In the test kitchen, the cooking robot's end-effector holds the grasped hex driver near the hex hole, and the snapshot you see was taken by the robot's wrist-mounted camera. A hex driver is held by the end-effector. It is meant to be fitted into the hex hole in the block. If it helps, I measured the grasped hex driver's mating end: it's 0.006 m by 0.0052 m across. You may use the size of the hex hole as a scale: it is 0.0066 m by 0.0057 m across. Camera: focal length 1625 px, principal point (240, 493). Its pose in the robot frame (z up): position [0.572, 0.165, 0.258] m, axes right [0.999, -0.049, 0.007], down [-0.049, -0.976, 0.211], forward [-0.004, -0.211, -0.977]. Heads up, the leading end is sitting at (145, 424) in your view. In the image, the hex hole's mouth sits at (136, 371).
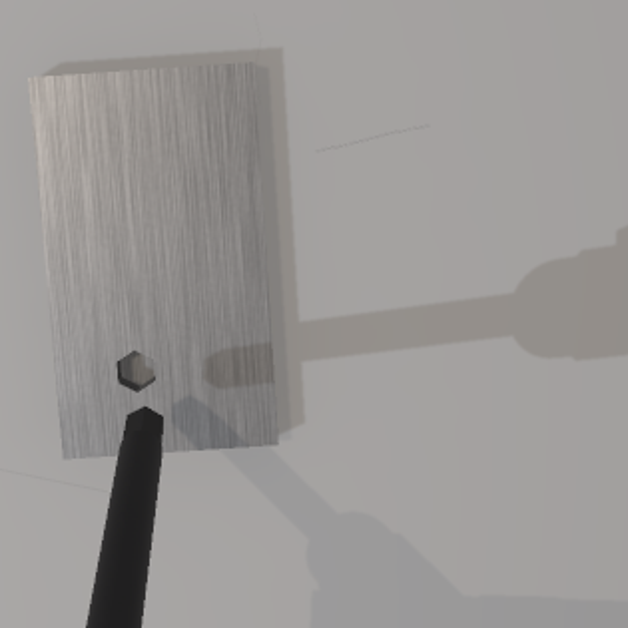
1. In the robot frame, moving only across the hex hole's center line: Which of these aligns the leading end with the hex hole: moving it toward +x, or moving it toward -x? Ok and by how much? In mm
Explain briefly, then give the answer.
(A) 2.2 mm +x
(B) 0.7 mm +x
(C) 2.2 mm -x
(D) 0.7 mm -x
Move to the right ≈ -2.4 mm, along [1.00, -0.05, 0.00]
Move toward the bottom of the picture ≈ -4.9 mm, along [-0.05, -1.00, 0.00]
x: -2.4 × 1.0 + -4.9 × -0.05 = -2.2 mm
Final answer: C

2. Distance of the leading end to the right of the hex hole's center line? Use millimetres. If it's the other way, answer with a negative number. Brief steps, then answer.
Leading end at (145, 424), hex hole at (136, 371)
Gap along the axis ≈ 20.0 mm
Pushed straight in, it lands at (151, 402)
Its miss has a component of 15.3 px to the right
Scale that way ≈ 6.47 px/mm
Offset = 15.3 / 6.47 = 2.4 mm
Final answer: +2.4

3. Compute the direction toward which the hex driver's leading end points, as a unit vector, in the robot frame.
[0.02, 0.19, -0.98]

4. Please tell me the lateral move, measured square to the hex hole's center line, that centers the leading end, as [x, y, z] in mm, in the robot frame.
[-2.1, 5.0, 0.0]

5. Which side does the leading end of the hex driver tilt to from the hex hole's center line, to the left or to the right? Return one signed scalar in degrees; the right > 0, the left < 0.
0

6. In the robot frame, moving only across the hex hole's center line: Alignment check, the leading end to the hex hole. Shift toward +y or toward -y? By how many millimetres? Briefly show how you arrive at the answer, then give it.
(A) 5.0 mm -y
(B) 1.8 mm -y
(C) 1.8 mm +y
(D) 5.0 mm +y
Move to the right ≈ -2.4 mm, along [1.00, -0.05, 0.00]
Move toward the bottom of the picture ≈ -4.9 mm, along [-0.05, -1.00, 0.00]
y: -2.4 × -0.05 + -4.9 × -1.0 = 5.0 mm
Final answer: D

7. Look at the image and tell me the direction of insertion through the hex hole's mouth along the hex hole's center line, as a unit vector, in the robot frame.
[0.00, 0.00, -1.00]

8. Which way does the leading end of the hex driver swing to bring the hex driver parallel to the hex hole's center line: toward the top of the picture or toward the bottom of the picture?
Down

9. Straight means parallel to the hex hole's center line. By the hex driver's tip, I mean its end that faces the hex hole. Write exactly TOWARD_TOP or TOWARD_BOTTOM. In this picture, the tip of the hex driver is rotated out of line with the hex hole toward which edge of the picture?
TOWARD_TOP

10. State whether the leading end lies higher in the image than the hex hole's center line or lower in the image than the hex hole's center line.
Lower

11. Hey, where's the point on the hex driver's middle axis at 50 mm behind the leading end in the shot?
(121, 578)

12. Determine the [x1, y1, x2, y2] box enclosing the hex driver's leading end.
[127, 406, 163, 442]

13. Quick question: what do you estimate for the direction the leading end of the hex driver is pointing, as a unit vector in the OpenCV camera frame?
[0.00, -0.39, 0.92]

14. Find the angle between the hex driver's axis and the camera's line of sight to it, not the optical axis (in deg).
21°

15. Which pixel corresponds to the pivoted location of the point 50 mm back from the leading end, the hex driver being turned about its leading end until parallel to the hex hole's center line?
(122, 499)

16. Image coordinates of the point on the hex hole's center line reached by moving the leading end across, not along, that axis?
(128, 390)
